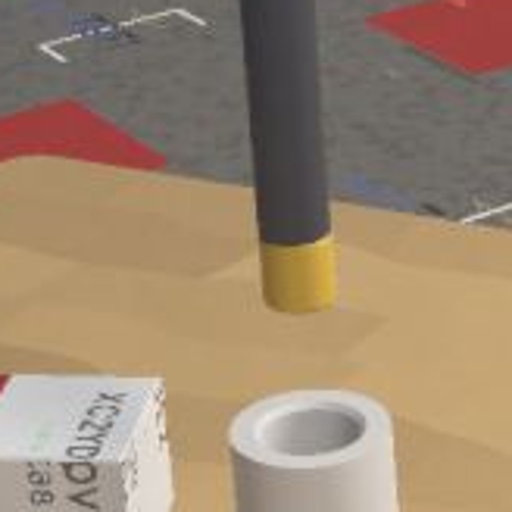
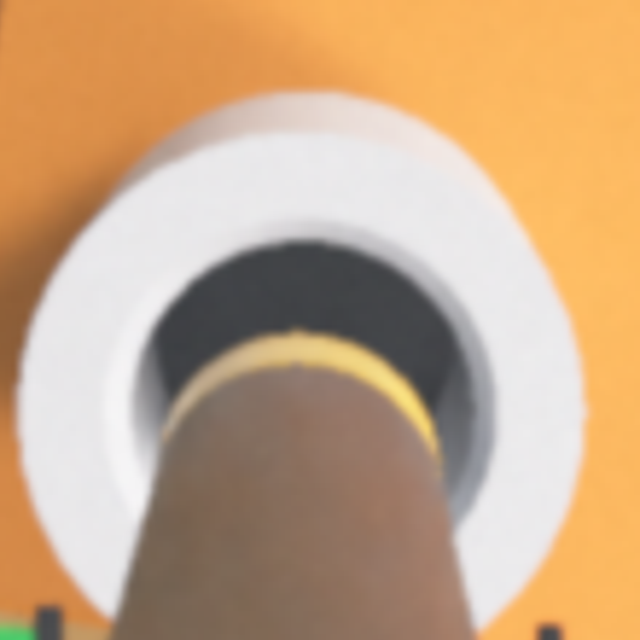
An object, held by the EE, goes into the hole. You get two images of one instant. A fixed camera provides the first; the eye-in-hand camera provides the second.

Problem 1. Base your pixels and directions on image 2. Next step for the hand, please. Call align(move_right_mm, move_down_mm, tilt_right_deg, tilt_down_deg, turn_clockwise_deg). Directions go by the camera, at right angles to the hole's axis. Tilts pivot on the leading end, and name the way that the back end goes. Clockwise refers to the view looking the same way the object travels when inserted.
align(0.1, 0.0, 0, 0, 0)
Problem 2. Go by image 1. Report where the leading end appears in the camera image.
(299,300)
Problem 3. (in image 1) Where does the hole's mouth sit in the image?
(310,427)
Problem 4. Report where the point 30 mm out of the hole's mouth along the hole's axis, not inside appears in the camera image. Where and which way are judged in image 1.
(299,284)
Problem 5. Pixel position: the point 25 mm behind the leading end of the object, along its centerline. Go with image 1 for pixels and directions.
(290,178)
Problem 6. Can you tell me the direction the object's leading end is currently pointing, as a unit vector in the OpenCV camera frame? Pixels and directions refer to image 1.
[0.07, 0.96, 0.26]
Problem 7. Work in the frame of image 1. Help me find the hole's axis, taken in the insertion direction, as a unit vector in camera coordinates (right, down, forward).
[0.08, 0.96, 0.26]
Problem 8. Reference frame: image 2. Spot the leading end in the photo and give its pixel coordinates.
(297,472)
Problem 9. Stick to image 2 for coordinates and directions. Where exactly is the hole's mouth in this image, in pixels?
(302,414)
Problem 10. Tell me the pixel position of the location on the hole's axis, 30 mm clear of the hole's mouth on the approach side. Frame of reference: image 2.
(299,481)
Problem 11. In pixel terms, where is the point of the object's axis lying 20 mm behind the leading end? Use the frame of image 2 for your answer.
(296,525)
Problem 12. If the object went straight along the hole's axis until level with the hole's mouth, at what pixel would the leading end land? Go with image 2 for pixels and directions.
(300,413)
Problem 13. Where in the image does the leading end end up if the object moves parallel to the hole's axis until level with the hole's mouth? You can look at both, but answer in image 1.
(309,427)
